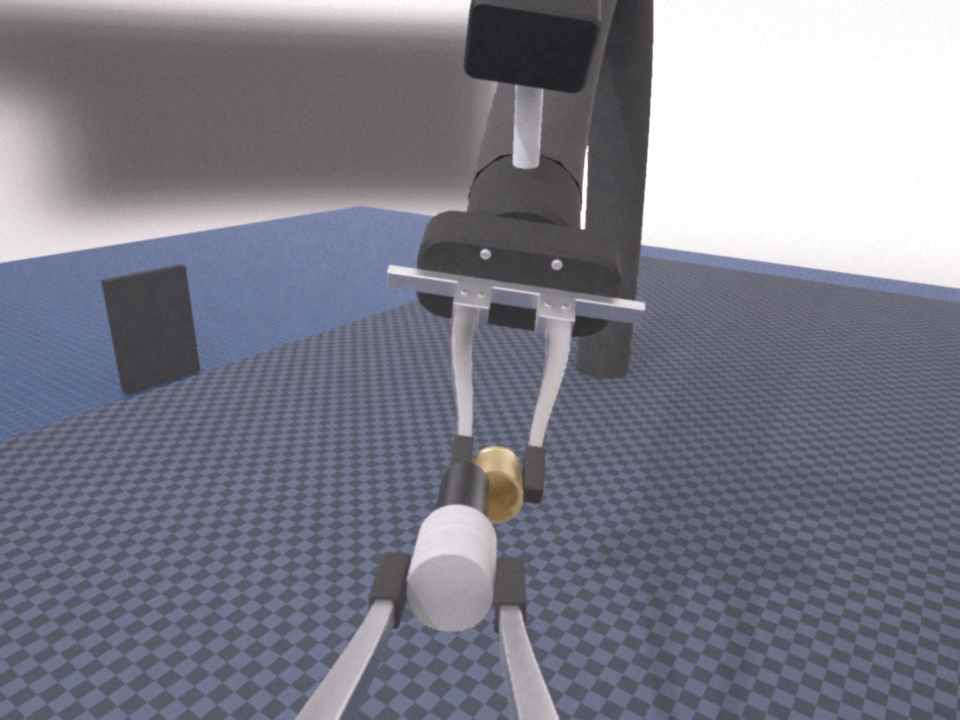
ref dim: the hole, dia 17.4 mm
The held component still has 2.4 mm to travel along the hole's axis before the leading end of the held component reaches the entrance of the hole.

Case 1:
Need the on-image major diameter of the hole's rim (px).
49
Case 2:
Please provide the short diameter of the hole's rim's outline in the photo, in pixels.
45
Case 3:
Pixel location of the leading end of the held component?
(465, 485)
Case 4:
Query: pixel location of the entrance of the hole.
(494, 497)
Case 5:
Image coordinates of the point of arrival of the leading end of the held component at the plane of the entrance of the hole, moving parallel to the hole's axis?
(465, 482)
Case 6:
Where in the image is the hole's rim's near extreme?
(496, 474)
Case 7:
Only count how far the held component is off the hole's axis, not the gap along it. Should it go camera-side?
No.
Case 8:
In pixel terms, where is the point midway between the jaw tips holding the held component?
(453, 570)
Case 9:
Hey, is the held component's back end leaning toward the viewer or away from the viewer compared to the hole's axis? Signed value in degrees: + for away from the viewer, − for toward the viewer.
0
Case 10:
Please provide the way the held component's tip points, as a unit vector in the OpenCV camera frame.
[0.04, -0.23, 0.97]
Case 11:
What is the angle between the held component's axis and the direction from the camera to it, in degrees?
24
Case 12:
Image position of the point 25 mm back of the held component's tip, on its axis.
(460, 517)
